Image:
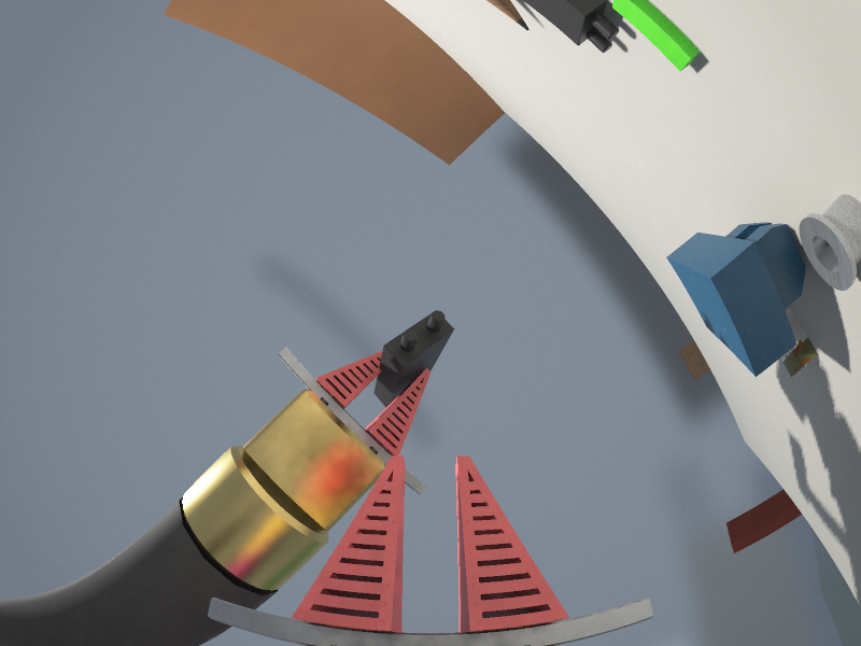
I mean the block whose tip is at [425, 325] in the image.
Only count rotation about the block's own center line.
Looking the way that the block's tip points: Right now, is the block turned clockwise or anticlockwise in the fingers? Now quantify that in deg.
anticlockwise, 8.8°
